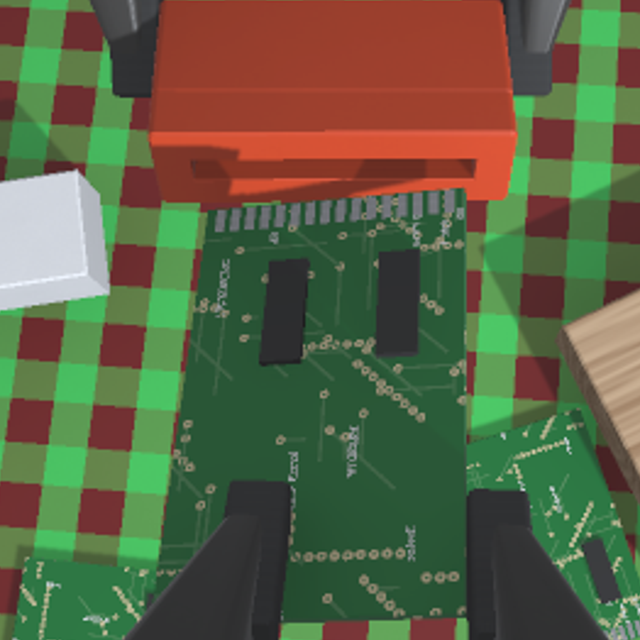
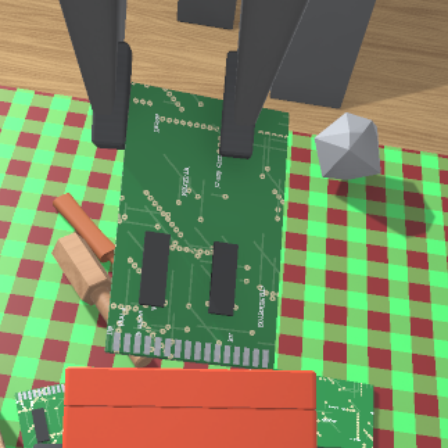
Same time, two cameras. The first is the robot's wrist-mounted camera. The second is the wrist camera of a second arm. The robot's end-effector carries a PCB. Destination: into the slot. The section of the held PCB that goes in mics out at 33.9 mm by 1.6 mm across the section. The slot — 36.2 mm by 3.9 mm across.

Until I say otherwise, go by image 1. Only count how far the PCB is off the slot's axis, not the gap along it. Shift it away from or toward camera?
Toward
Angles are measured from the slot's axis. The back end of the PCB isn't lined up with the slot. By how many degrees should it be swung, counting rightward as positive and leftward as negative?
+4°
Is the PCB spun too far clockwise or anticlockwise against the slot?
anticlockwise
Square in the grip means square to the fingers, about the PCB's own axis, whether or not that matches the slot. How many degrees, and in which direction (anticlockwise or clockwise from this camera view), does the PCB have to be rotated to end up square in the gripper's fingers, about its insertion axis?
12°, clockwise
